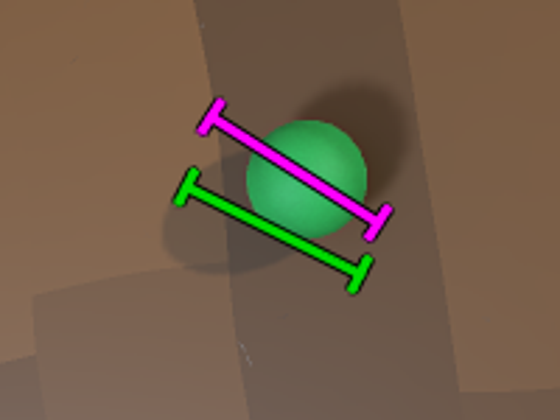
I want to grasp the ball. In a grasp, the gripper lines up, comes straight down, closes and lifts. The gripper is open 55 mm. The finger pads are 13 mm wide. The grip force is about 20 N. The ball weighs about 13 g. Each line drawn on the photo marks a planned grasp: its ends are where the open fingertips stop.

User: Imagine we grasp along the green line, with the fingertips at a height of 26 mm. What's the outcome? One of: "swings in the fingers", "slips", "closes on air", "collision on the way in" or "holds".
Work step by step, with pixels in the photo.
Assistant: Open fingertips: [186, 186] and [359, 274]
Way in: clear.
The fingers overlap it by 5 mm from their tips.
They meet a corner or a slope.
That's too steep for friction to hold.
Answer: slips
